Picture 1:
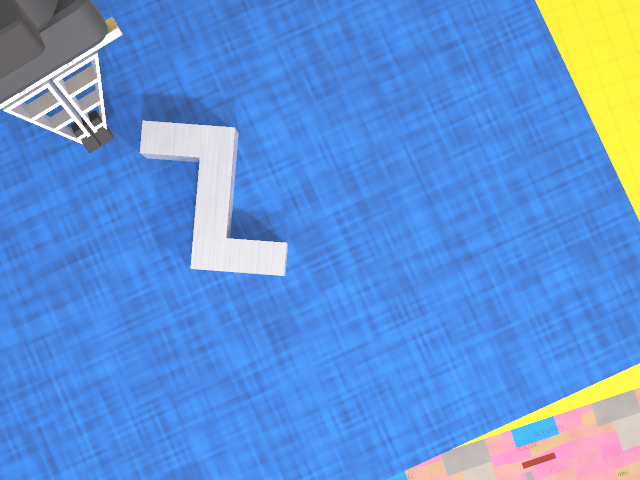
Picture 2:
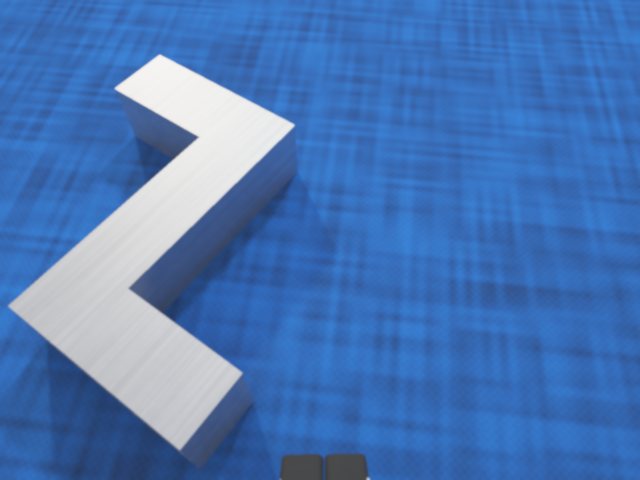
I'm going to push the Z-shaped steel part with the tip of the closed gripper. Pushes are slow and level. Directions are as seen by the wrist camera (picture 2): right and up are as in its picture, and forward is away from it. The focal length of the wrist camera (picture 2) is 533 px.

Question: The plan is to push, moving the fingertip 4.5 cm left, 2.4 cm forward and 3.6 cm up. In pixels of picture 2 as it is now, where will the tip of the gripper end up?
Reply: (162, 308)

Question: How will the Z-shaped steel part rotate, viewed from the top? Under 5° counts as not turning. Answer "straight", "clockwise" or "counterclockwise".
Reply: clockwise
